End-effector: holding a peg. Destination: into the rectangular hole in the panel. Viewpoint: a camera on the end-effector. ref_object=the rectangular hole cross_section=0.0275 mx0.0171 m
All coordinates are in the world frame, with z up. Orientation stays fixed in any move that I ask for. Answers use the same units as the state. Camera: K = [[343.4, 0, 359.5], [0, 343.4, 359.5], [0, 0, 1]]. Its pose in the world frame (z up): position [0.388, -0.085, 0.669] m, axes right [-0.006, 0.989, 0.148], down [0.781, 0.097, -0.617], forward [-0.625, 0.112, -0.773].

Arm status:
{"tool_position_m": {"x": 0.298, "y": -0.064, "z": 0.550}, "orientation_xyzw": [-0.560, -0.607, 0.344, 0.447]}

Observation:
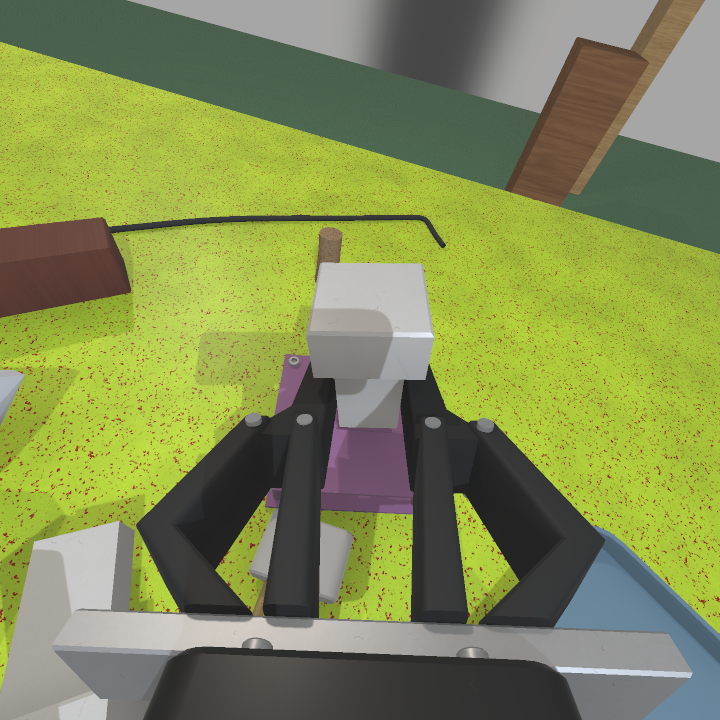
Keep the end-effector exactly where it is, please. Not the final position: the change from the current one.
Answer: {"x": 0.000, "y": 0.000, "z": 0.000}
